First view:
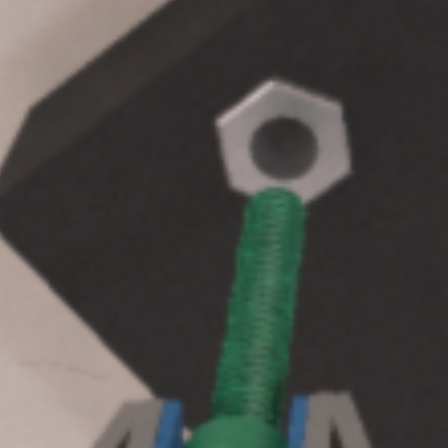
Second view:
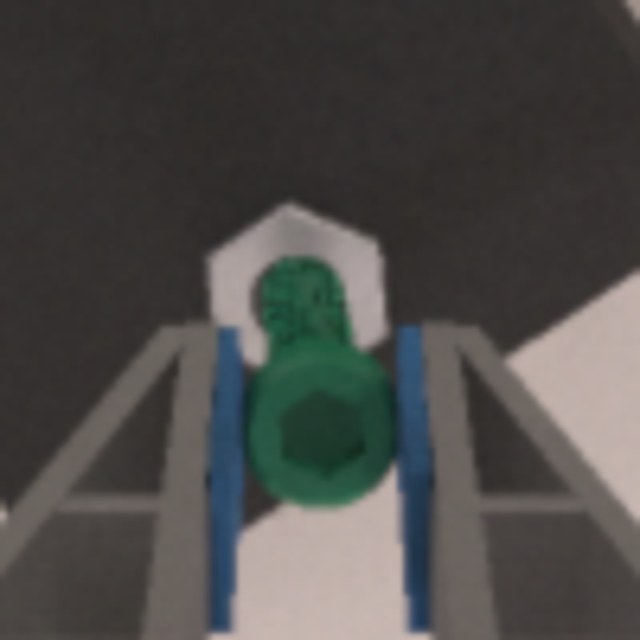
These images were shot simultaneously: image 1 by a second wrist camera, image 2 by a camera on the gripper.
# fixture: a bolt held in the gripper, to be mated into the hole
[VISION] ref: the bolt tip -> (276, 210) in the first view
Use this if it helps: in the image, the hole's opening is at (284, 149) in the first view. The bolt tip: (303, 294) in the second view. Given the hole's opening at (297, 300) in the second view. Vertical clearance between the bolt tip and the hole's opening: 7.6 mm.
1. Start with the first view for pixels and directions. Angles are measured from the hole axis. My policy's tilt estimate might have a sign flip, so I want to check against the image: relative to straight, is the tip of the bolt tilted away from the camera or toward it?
The tip is tilted toward the camera.

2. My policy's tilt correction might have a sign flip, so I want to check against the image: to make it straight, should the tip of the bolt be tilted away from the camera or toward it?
The tip should be tilted away from the camera.

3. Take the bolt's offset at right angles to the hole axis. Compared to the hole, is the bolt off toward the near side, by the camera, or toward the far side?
Toward the far side, 3.3 mm.

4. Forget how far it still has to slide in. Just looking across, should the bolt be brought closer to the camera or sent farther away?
closer
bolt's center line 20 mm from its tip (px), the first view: (257, 335)
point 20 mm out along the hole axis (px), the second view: (294, 403)
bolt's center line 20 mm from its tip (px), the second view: (311, 355)
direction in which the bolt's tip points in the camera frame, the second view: [-0.03, -0.20, 0.98]
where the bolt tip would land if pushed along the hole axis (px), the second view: (303, 258)
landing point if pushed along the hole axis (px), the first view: (281, 178)

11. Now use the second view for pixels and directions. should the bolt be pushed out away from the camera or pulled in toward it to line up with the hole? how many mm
pushed out away from the camera, 3.2 mm

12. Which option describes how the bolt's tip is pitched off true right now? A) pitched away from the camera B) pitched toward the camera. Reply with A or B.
A

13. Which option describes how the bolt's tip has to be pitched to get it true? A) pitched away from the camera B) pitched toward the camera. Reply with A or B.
B
